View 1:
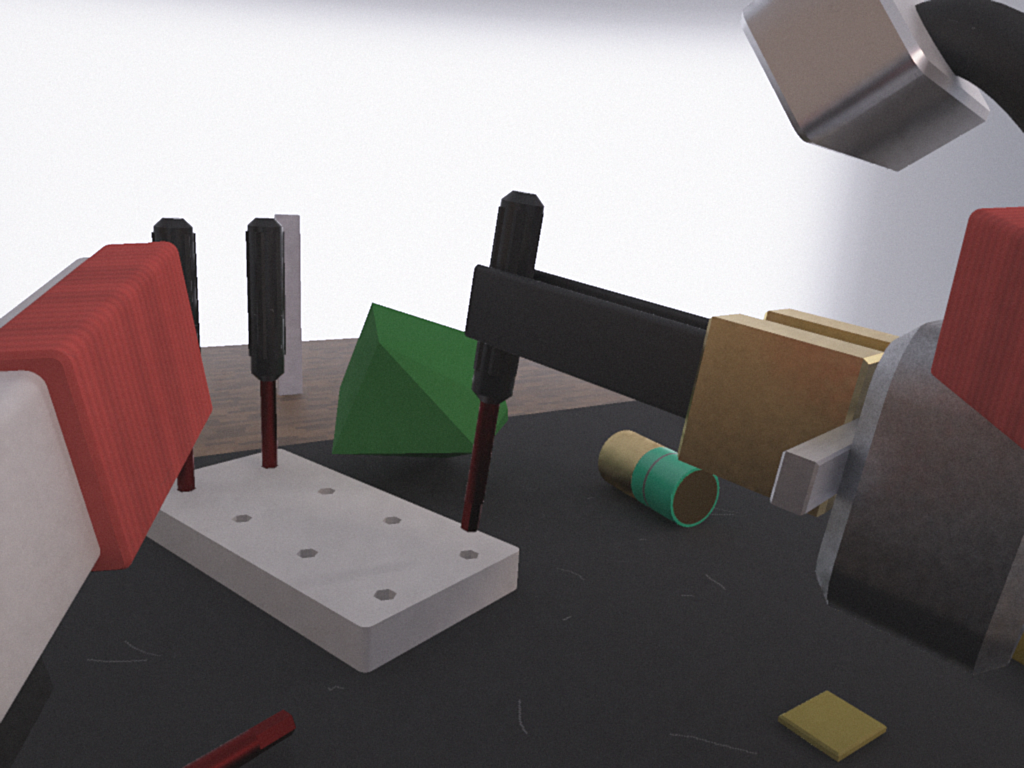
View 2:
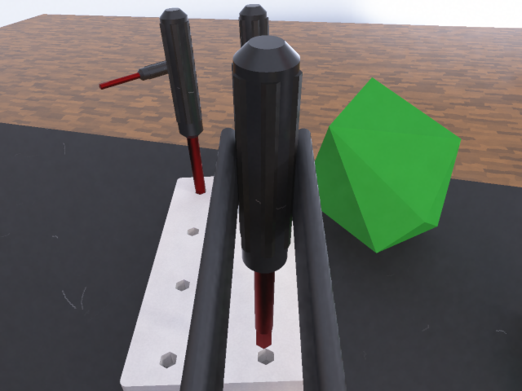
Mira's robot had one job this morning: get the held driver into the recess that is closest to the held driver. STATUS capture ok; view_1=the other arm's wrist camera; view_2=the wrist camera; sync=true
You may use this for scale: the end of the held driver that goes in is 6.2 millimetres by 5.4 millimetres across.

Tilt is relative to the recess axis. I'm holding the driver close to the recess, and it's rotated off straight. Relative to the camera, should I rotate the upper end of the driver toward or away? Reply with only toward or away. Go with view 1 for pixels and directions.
away
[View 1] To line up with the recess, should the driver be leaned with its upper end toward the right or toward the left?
Its upper end should be leaned toward the left.
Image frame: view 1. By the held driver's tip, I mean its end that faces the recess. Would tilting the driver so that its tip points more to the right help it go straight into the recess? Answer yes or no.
yes
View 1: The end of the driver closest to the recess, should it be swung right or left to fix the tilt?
It should be swung right.
